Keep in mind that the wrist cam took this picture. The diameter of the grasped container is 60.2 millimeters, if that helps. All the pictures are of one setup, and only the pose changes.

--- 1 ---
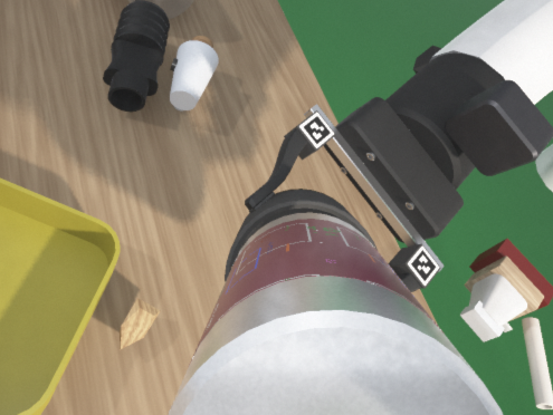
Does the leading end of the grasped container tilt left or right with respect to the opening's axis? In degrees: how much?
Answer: right, 0.9°

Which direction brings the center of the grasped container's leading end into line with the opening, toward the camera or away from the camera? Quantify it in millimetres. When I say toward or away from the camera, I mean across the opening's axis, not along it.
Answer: away, 3 mm
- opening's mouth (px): [303, 279]
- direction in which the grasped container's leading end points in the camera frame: [0.03, -0.02, 1.00]
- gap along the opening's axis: 27 mm

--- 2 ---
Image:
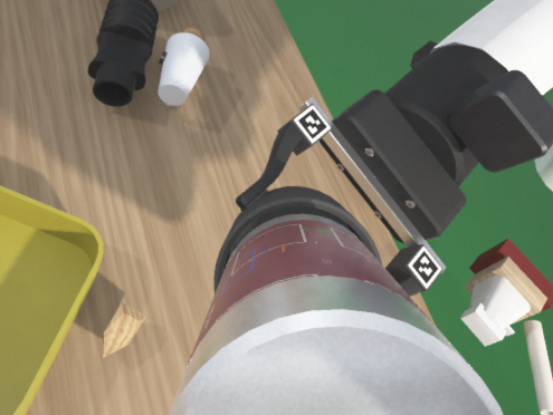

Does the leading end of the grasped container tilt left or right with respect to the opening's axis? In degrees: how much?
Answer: 0.0°

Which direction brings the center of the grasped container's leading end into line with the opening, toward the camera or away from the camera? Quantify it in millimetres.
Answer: 0 mm
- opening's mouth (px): [299, 282]
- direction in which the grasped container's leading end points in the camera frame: [0.00, -0.01, 1.00]
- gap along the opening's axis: 12 mm

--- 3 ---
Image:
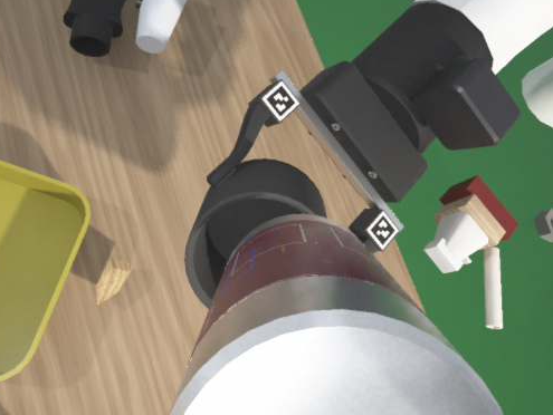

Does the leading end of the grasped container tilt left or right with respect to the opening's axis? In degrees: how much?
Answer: left, 0.6°

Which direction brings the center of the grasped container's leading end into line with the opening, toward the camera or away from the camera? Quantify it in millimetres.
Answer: away, 8 mm
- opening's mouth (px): [260, 263]
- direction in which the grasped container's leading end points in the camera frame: [0.00, -0.01, 1.00]
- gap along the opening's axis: 37 mm
